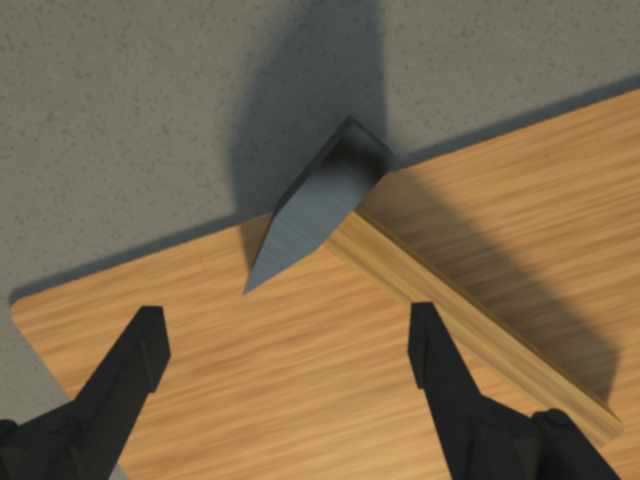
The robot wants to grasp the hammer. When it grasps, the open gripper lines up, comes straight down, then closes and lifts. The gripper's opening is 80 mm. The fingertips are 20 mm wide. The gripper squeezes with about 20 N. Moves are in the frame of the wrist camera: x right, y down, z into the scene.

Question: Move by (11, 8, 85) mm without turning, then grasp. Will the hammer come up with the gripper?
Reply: No

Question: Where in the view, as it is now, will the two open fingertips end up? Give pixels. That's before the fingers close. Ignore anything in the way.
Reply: (244, 313) and (399, 311)

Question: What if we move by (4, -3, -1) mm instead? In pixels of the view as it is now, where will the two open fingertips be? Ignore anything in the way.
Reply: (177, 322) and (420, 318)

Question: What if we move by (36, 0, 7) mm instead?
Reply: (279, 327) and (509, 324)

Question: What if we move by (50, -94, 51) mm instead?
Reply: (319, 94) and (500, 92)
